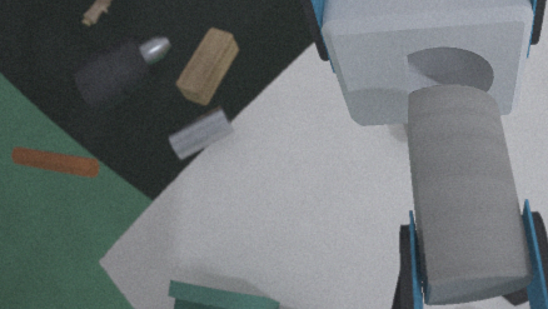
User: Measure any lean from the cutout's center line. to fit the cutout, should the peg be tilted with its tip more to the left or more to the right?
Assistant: right
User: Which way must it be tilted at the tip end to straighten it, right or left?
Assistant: right
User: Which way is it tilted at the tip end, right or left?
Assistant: left
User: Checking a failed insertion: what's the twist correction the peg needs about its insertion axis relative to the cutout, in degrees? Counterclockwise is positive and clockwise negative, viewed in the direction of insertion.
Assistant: 5°
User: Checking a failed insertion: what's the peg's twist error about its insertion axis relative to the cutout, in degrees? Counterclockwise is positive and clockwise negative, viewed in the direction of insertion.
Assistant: -5°
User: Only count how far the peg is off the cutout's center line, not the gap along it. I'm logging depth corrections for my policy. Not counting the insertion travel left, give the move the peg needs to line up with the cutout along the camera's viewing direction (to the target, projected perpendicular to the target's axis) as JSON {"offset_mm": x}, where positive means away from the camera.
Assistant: {"offset_mm": 4}
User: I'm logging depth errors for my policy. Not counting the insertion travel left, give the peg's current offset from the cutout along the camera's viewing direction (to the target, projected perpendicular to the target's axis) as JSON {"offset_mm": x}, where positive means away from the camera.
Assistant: {"offset_mm": -4}
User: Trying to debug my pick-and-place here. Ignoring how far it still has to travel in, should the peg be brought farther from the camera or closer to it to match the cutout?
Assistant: Farther
